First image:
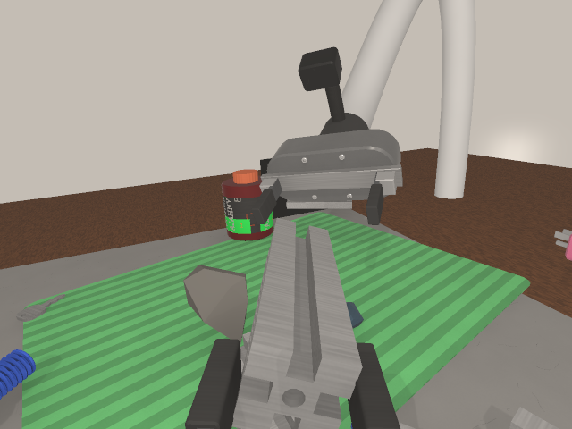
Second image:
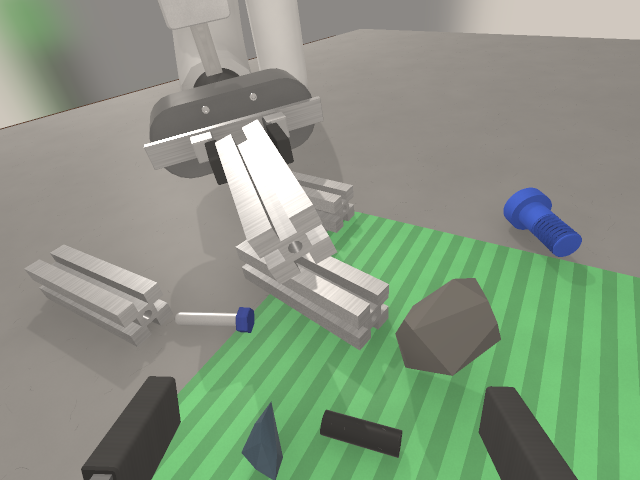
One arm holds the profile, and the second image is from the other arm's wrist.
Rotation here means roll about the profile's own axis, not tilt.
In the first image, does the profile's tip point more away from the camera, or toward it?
away
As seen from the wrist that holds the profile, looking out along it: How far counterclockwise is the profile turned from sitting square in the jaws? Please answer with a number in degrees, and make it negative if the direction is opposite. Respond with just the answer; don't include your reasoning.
-13
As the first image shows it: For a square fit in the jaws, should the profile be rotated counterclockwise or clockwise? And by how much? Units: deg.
13° counterclockwise
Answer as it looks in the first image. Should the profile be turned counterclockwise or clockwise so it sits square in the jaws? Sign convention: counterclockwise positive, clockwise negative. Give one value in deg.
13
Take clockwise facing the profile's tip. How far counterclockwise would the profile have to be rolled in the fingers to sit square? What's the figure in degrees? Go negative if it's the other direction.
-13
